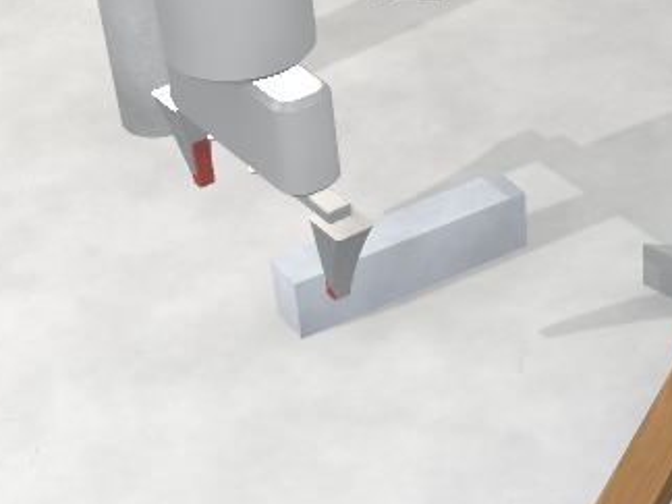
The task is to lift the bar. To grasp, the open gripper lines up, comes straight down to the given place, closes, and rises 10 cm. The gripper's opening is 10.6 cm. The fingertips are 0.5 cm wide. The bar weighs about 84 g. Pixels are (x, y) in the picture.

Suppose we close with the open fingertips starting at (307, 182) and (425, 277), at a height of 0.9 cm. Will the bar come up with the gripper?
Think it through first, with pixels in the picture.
Way in: clear.
The fingers overlap it by 2.3 cm from their tips.
Width at the pads: 2.3 cm
Once gripped, the pads press on it head-on.
Weight: about 84 g
Center of mass: (403, 252), 0.2 cm horizontally from the middle of where it's gripped
The pads can hold that.
Answer: Yes.
